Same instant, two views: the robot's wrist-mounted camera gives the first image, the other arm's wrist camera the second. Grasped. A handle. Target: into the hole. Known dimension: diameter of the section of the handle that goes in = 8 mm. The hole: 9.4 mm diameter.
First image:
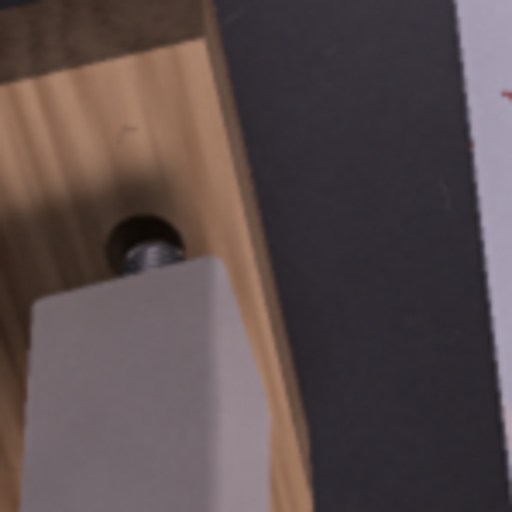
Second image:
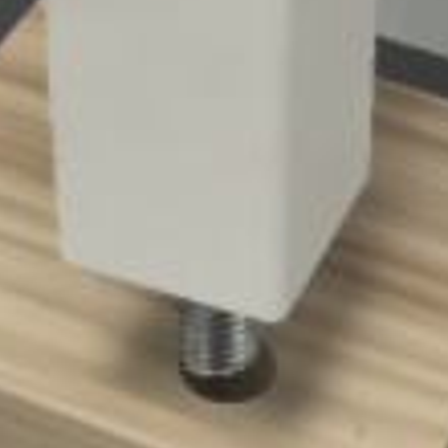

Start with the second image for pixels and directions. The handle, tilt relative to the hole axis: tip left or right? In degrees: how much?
1° right
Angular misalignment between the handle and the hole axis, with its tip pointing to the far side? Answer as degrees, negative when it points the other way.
-1
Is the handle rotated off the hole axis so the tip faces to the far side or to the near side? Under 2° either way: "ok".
ok
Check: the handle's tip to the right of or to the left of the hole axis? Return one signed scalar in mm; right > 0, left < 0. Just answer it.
-1.0
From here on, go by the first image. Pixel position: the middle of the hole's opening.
x=145, y=251
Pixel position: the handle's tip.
x=156, y=270
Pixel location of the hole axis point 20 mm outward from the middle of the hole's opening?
x=142, y=352
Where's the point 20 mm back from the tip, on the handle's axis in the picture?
x=153, y=378
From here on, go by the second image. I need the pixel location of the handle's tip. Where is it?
x=217, y=347
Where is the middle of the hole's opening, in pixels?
x=227, y=366
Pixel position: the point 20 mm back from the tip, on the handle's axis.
x=215, y=181
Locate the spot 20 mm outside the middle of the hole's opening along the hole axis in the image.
x=232, y=209
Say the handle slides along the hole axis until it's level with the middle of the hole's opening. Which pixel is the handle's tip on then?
x=216, y=372
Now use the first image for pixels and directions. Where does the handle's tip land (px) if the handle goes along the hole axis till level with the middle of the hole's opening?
x=156, y=253
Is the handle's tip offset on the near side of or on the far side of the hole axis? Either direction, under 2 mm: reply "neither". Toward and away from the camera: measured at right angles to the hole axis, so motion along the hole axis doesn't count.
neither
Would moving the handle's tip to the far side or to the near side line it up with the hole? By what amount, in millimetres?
0.2 mm to the near side
